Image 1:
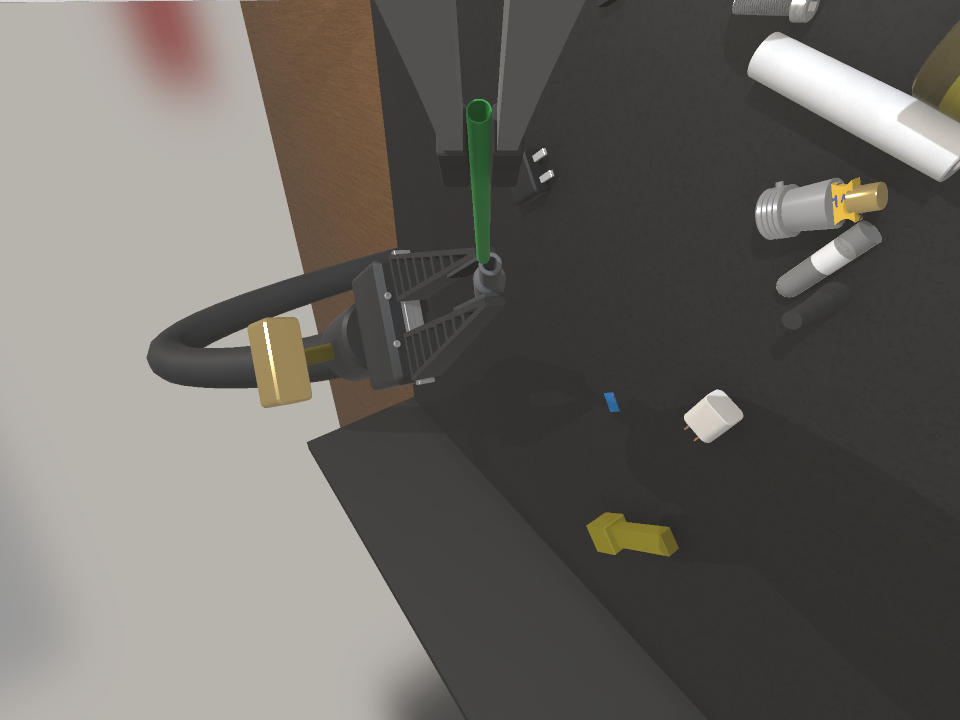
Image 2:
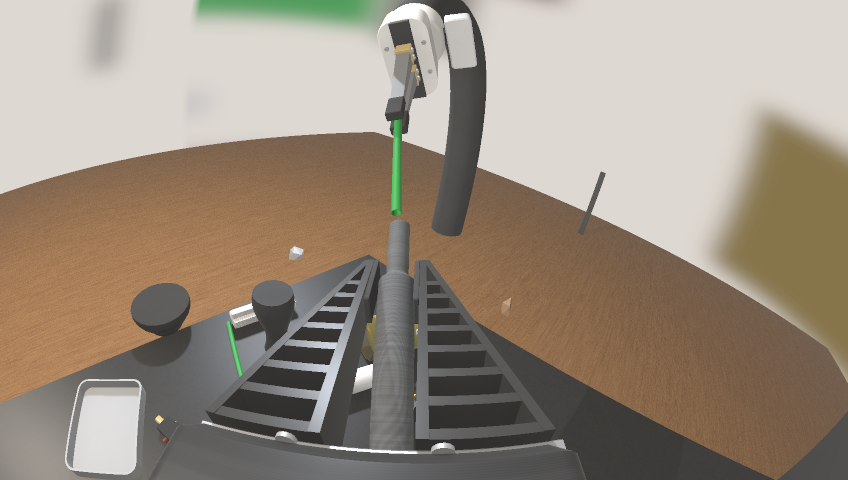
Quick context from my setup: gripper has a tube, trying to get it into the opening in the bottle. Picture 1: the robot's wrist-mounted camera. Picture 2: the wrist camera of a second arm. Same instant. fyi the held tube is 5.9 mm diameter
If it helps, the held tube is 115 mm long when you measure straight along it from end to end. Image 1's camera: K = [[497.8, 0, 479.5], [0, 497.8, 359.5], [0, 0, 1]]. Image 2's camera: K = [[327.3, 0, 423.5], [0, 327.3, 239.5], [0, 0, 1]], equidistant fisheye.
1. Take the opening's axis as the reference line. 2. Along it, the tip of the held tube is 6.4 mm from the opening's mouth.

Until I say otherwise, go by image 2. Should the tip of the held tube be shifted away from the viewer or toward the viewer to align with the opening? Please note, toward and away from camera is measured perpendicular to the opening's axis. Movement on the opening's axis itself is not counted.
Away
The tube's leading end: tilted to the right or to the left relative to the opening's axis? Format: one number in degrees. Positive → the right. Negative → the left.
+3
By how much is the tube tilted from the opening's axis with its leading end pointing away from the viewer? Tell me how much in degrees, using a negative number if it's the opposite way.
0
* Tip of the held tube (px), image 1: (483, 257)
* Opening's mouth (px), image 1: (490, 263)
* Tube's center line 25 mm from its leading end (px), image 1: (482, 239)
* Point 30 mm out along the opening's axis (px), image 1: (491, 246)
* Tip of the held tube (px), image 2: (396, 212)
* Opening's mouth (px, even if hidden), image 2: (399, 225)
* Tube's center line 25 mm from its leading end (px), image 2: (396, 181)
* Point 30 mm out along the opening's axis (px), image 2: (402, 186)
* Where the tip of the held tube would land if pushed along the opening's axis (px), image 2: (396, 222)
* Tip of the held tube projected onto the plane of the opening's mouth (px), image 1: (483, 261)
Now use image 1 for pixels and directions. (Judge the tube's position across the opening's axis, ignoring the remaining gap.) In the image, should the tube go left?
No
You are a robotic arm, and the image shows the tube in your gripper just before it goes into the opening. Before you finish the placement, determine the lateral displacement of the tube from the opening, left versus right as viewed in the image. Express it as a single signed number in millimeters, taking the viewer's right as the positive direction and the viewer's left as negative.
-3.4 mm
